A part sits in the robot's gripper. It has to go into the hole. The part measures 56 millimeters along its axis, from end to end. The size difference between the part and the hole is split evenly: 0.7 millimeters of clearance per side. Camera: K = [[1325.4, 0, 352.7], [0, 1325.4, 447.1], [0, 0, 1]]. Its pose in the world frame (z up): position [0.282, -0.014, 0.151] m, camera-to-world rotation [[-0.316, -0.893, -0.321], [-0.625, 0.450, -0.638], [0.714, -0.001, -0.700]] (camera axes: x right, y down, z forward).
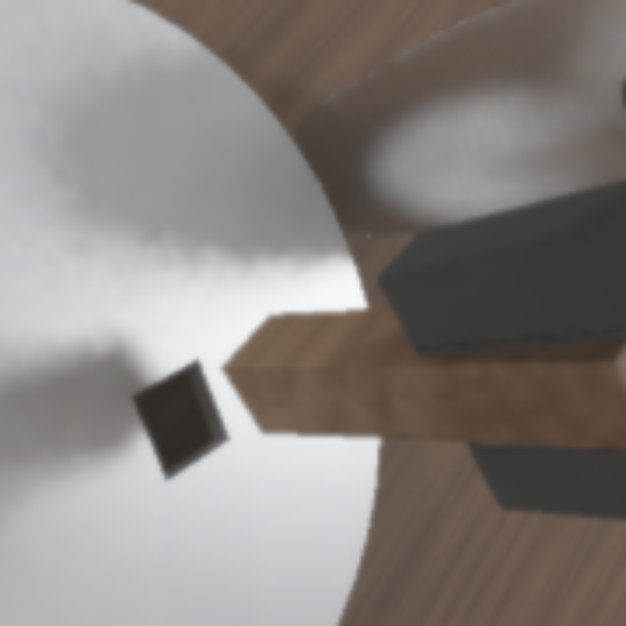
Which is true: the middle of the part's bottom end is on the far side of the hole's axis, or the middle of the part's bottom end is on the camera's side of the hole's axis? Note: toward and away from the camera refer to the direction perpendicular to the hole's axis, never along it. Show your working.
Tip at x=265, y=373, hole at x=182, y=418
Gap along the axis ≈ 12.2 mm
Pushed straight in, it lands at x=204, y=377
Its miss has a component of 23.4 px away from the camera
Scale that way ≈ 5.95 px/mm
Offset = 23.4 / 5.95 = 3.9 mm
Final answer: far side
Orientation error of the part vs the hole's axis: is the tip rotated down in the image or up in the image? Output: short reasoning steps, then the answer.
Tip at x=265, y=373
50 mm back along its center line: x=603, y=371
If it were straight, that would be at x=599, y=353
The difference has a component of 17.3 px down in the image
At about 9.98 px/mm, that's 17.3 / 9.98 = 1.7 mm
Its rear end leans asin(1.7 / 50) = 2° that way, so its tip points up in the image
Final answer: up
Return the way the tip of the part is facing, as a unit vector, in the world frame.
[0.04, 0.00, -1.00]
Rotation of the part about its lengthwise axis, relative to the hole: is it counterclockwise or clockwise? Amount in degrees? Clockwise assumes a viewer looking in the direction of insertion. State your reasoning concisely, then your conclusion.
Across its tip, its midline runs from x=244, y=339 to x=285, y=406
Matched to the hole, that would run from x=251, y=333 to x=278, y=412
So it's rolled about 15° counterclockwise
Final answer: 15 degrees counterclockwise
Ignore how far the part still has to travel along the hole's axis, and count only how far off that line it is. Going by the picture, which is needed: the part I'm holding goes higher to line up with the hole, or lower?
lower
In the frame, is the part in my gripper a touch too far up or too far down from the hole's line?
up
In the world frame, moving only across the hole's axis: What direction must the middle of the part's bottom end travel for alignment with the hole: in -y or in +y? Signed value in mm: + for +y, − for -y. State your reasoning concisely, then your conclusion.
Move down in the image ≈ 5.3 mm, along [-0.92, 0.40, 0.00]
Move away from the camera ≈ -3.9 mm, along [-0.40, -0.92, 0.00]
y: 5.3 × 0.4 + -3.9 × -0.92 = 5.7 mm
Final answer: 5.7
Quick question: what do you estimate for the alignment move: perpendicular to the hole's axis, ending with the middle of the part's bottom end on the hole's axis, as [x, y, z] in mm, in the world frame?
[-3.4, 5.7, 0.0]
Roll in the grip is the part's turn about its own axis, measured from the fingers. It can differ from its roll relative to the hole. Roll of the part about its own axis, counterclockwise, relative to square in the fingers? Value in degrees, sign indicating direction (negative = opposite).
2
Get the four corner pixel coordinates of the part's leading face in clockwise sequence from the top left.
x=269, y=312, x=308, y=379, x=261, y=434, x=219, y=367
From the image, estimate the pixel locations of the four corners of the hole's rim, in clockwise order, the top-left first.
x=131, y=396, x=199, y=356, x=231, y=440, x=166, y=482
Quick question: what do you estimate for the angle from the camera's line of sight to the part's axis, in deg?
43
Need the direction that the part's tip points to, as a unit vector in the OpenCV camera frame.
[-0.73, -0.03, 0.69]
